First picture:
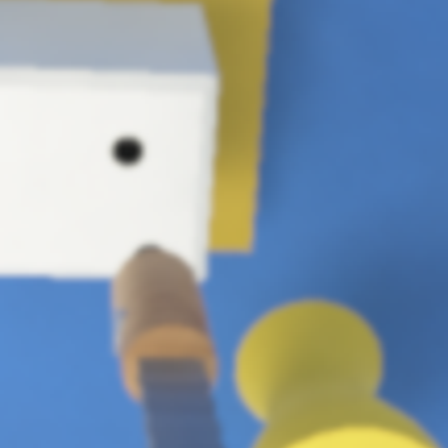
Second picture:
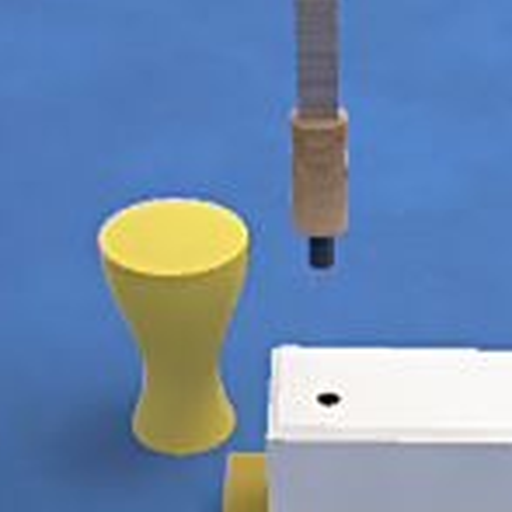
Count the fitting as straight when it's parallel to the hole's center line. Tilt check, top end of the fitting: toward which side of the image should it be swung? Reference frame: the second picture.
Right
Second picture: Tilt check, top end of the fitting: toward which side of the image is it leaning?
Left
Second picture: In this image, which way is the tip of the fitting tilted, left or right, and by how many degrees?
Right, 2.0 degrees
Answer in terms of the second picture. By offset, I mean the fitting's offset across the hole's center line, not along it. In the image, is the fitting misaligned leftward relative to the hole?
Yes
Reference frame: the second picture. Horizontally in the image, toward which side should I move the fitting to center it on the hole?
The right.
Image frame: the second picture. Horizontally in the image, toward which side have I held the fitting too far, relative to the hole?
The left.
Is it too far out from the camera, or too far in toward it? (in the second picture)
Too far out from the camera, 3.2 mm.
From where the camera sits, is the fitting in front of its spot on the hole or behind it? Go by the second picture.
behind
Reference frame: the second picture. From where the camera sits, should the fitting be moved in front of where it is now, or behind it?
in front
